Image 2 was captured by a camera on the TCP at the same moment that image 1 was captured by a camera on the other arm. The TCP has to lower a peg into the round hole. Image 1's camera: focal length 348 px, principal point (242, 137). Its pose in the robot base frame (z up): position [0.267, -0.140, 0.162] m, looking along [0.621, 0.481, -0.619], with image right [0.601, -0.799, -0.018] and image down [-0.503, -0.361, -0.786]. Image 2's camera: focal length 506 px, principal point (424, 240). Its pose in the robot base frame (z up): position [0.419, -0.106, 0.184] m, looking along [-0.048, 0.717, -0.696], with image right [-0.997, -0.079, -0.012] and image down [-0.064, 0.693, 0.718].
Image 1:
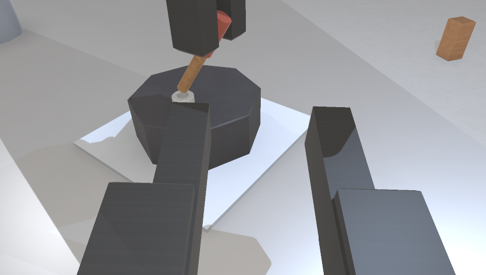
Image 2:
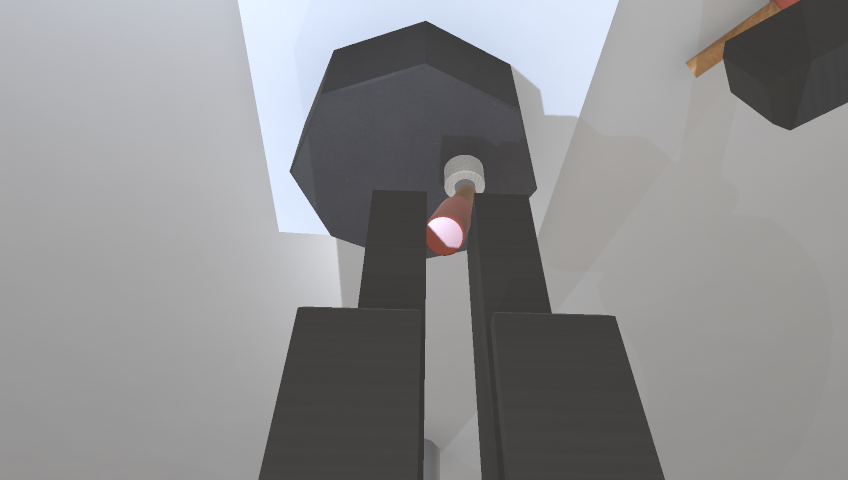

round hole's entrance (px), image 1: (182, 95)
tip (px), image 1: (182, 88)
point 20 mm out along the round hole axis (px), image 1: (178, 66)
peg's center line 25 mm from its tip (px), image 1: (198, 59)
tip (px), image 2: (466, 194)
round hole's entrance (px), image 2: (464, 187)
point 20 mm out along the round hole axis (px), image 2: (467, 226)
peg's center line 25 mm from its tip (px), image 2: (458, 209)
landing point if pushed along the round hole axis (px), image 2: (465, 185)
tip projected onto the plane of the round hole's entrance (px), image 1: (183, 95)
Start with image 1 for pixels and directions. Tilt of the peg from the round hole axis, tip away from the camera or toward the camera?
away
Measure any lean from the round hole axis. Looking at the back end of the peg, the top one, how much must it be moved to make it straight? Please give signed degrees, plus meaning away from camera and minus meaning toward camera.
+15°
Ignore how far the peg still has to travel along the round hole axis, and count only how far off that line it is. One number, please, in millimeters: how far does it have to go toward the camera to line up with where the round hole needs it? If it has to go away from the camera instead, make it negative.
-1 mm
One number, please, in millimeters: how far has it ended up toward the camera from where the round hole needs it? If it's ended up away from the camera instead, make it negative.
+1 mm
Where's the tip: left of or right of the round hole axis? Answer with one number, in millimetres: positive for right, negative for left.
0
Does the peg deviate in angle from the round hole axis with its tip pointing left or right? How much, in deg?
left, 28°
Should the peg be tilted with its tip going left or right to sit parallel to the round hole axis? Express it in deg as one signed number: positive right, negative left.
28
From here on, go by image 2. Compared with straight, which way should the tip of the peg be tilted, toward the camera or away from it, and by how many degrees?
Toward the camera, 31°
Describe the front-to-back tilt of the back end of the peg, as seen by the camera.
Leaning toward the camera
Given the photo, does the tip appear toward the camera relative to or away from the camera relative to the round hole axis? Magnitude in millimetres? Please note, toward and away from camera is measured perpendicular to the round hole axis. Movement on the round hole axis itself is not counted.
toward, 1 mm
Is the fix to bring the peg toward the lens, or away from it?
Away from the lens, 1 mm.
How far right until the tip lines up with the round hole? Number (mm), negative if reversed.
0
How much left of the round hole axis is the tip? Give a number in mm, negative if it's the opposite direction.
0
